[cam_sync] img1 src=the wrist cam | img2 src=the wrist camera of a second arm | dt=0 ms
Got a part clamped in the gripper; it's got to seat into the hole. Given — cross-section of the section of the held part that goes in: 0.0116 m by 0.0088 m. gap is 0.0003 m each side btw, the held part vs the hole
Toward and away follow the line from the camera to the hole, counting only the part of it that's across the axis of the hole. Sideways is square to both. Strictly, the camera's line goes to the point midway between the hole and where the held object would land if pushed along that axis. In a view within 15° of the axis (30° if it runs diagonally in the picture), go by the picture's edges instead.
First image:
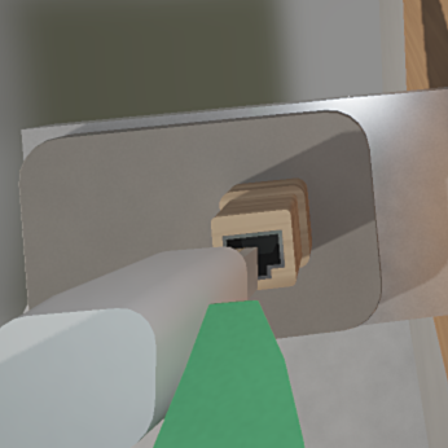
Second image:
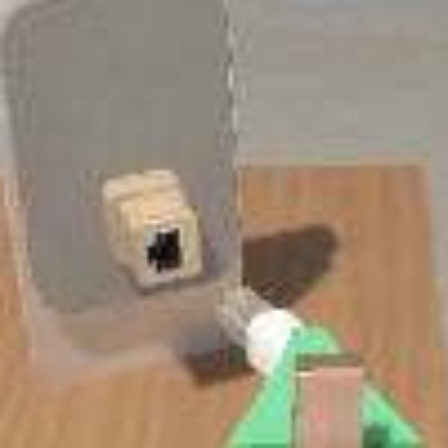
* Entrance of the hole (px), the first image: (253, 251)
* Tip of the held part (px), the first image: (223, 270)
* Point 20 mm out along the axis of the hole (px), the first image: (234, 288)
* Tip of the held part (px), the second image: (236, 308)
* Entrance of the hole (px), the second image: (167, 250)
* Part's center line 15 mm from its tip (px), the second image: (267, 336)
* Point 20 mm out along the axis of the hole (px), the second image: (190, 287)
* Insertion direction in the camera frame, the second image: [-0.29, -0.51, 0.81]
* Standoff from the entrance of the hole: 32.1 mm
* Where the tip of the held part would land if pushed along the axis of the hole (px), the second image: (196, 249)
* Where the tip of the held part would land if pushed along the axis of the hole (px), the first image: (257, 216)
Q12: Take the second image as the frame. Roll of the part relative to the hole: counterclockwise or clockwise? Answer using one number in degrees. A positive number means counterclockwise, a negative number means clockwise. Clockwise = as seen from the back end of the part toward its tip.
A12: -2
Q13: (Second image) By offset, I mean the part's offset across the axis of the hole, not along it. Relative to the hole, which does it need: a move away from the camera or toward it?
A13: toward
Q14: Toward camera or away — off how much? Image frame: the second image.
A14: 4.7 mm away from the camera.
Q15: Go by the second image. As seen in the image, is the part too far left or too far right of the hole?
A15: Too far right
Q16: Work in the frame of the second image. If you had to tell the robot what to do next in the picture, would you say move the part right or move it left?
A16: I'd say move it left.
